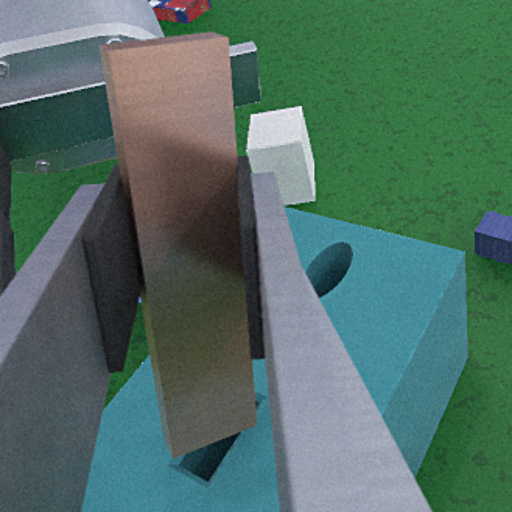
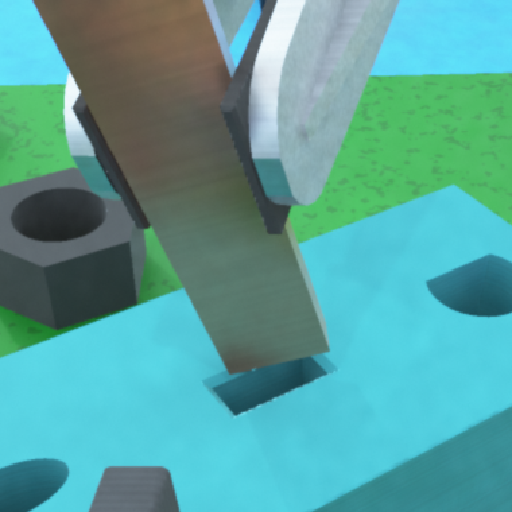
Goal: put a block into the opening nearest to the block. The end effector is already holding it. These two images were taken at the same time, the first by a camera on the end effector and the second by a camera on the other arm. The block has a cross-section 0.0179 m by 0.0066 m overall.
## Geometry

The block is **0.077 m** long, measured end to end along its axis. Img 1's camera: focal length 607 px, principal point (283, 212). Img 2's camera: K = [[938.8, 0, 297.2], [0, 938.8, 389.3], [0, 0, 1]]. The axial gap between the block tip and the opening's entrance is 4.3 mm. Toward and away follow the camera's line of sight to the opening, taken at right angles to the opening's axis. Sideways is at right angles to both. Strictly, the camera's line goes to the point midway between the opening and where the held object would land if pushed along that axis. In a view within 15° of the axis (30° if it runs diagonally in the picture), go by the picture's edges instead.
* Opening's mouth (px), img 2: (270, 375)

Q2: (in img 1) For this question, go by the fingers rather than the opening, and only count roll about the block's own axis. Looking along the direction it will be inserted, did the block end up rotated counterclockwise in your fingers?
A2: Yes

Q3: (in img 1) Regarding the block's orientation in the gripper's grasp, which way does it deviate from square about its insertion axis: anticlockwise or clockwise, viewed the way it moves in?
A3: Anticlockwise

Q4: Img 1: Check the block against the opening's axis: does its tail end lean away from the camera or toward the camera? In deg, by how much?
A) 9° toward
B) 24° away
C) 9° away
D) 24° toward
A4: C
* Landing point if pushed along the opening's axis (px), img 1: (216, 441)
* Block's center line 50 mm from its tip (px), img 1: (183, 207)
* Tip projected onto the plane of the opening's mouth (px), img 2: (277, 366)
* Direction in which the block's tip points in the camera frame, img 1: [0.04, 0.90, 0.43]
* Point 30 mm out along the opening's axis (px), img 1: (171, 344)

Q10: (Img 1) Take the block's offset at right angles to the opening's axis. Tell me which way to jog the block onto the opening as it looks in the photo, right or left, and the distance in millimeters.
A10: Right, 1 millimeter

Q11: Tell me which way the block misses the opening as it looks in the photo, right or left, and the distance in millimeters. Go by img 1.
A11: Left, 1 millimeter

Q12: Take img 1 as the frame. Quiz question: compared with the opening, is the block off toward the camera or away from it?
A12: Toward it

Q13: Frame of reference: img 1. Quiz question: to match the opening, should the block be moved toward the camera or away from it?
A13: Away from it
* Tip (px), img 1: (210, 431)
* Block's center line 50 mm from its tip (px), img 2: (180, 125)

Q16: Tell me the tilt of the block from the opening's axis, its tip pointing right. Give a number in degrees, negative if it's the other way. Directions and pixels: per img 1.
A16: -16

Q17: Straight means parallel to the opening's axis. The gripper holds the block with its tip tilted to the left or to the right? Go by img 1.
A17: The tip is tilted to the left.
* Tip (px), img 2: (277, 348)

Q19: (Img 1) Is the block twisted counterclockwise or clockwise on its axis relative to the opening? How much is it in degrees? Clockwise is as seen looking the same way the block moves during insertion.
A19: Clockwise, 29°

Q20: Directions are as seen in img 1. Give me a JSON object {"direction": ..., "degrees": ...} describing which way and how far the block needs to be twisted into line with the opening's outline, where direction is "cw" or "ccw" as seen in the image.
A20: {"direction": "ccw", "degrees": 29}
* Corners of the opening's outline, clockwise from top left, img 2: (211, 382), (303, 342), (328, 368), (235, 410)
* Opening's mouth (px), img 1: (218, 430)

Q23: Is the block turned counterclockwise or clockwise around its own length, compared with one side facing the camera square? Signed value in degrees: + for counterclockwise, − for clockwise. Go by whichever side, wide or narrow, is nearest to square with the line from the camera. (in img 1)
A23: +16

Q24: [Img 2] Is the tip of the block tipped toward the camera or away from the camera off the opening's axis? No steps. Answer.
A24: Away

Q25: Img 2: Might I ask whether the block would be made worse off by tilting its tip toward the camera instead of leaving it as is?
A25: No
